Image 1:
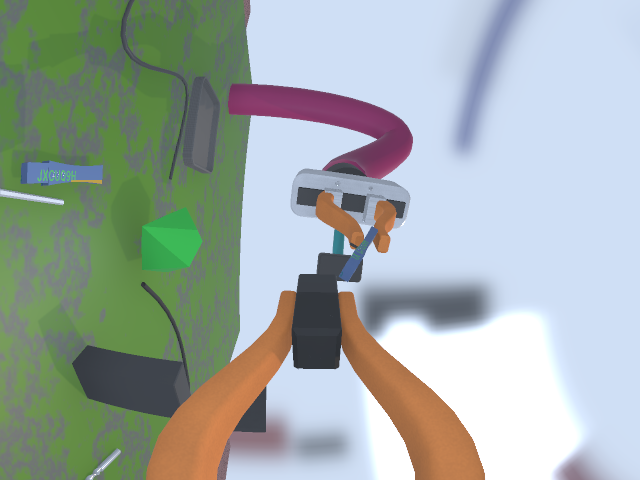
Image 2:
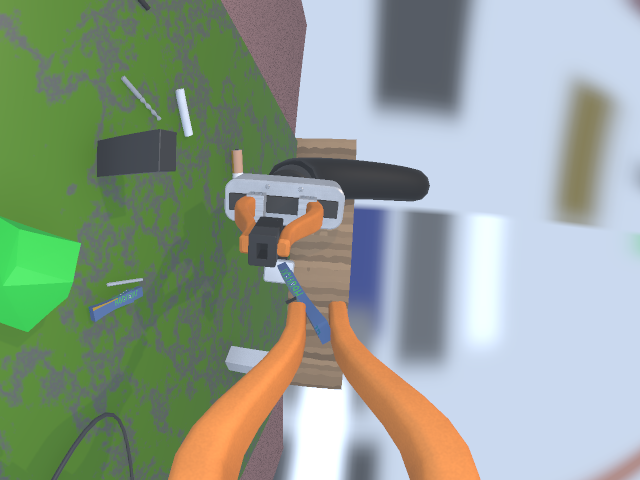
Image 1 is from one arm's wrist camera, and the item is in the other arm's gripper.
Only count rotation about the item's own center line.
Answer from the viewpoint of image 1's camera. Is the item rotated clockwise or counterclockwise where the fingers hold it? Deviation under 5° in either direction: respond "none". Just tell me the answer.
clockwise
